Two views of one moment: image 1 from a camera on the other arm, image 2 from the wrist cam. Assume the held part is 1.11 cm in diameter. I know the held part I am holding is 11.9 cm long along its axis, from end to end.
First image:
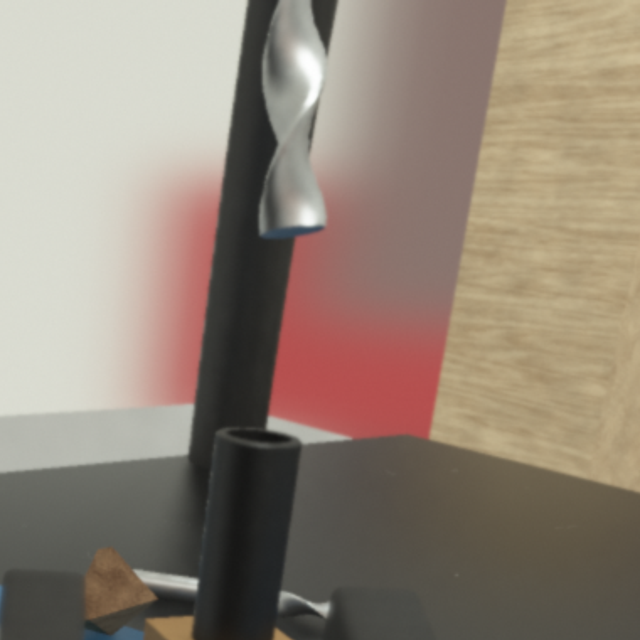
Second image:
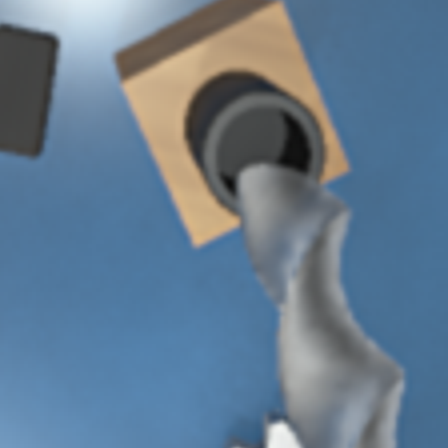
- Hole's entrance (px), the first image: (258, 436)
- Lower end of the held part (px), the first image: (292, 231)
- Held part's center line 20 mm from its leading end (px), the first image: (294, 123)
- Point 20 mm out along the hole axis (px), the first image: (273, 325)
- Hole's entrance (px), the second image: (263, 156)
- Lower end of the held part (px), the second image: (287, 192)
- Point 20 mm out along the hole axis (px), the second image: (280, 175)
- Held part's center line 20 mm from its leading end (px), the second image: (318, 301)
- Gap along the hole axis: 36.3 mm
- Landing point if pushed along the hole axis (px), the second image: (255, 155)
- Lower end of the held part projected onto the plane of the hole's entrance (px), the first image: (264, 436)

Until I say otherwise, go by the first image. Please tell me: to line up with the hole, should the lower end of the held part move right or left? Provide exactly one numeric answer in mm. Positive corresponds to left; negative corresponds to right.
1.0

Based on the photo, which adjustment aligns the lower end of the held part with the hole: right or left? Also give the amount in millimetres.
1.0 mm left

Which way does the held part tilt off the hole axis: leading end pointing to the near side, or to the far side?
Near side

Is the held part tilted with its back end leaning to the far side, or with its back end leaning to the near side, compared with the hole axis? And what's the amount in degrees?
22 degrees to the far side
